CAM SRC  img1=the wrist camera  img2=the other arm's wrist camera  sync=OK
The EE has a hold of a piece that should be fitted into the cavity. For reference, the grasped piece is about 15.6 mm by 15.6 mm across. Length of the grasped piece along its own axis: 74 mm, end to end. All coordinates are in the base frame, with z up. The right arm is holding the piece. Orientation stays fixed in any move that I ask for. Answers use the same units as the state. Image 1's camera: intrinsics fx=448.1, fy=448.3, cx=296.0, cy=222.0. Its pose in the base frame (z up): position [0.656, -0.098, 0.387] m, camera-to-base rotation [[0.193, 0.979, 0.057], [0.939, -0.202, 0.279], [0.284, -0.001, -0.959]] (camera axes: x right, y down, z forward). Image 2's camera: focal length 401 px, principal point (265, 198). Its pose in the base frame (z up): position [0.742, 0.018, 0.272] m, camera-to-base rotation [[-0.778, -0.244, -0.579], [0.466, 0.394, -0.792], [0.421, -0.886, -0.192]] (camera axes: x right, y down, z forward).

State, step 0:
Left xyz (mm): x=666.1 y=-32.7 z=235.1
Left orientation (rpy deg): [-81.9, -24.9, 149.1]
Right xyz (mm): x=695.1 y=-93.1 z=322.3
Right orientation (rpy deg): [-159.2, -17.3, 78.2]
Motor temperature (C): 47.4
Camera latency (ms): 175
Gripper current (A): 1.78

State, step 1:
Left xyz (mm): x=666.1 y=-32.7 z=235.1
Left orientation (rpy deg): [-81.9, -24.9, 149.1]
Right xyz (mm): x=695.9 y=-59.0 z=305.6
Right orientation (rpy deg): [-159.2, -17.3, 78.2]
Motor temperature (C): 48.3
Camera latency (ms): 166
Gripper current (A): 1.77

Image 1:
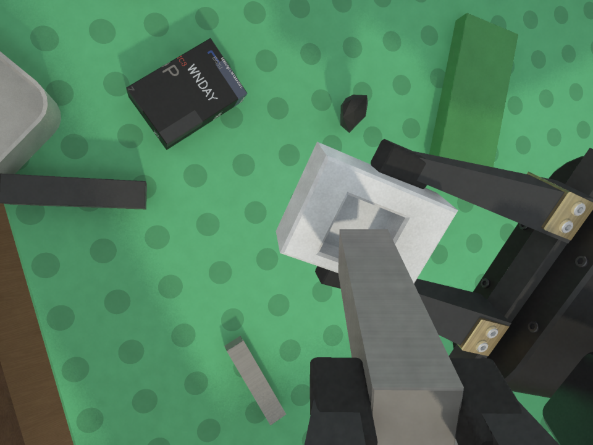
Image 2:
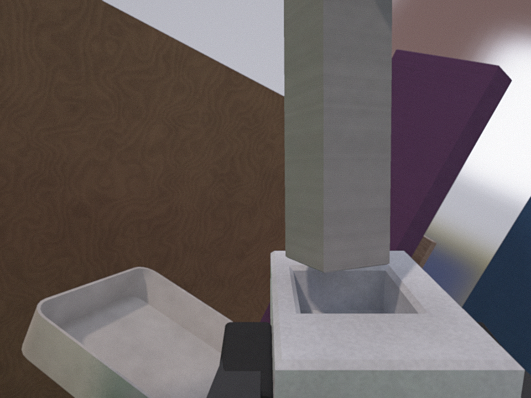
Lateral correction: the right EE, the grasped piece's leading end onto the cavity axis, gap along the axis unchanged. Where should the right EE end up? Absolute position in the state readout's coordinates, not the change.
x=693.6 y=-57.4 z=306.9
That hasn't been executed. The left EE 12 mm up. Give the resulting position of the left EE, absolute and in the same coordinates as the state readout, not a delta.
x=666.1 y=-32.7 z=247.1
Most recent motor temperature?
48.3 C
